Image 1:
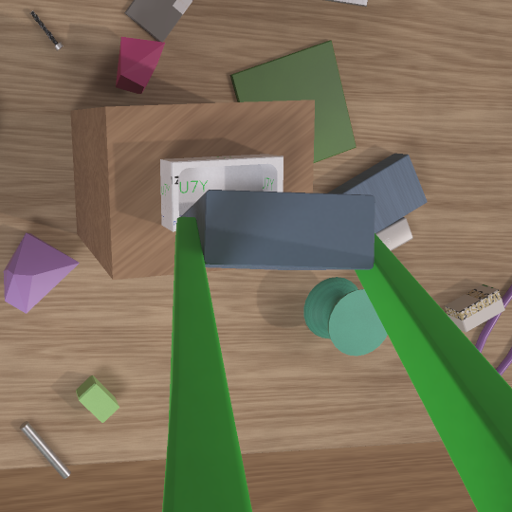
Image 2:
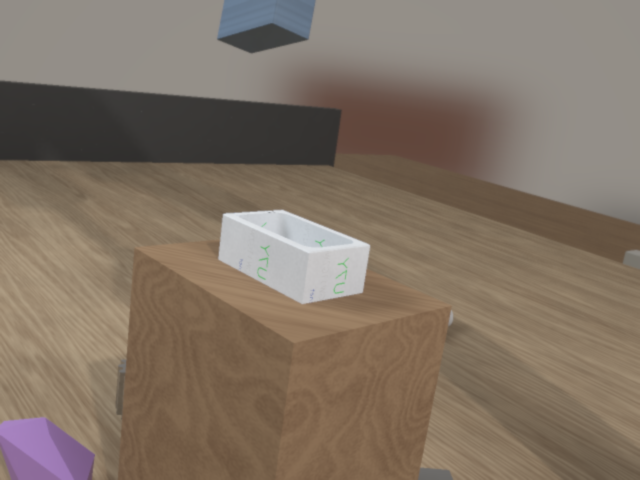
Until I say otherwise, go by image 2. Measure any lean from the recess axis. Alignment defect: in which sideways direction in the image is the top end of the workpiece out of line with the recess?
Right

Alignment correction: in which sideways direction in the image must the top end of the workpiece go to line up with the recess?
Left

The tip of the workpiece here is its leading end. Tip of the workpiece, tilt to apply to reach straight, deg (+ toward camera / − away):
-17°

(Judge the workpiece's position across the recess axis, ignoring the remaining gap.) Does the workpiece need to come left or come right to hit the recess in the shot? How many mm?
Right, 19 mm

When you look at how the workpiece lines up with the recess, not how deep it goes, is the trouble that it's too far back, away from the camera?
Yes
